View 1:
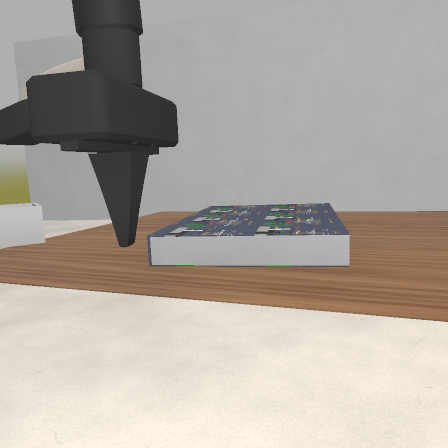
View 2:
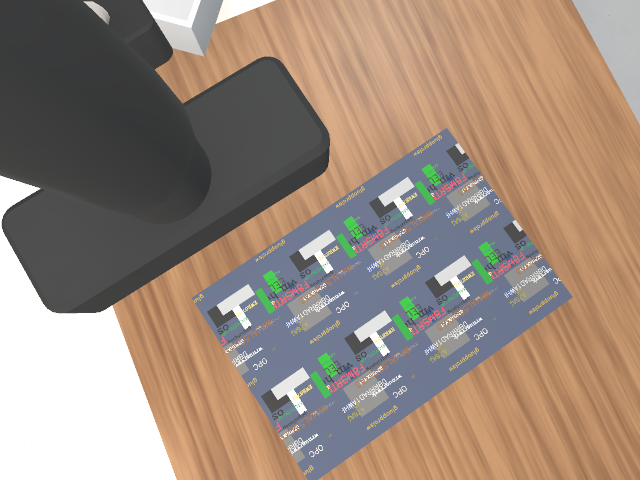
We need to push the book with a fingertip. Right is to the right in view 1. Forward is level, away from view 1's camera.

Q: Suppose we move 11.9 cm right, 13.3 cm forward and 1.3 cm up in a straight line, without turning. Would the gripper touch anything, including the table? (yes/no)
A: yes
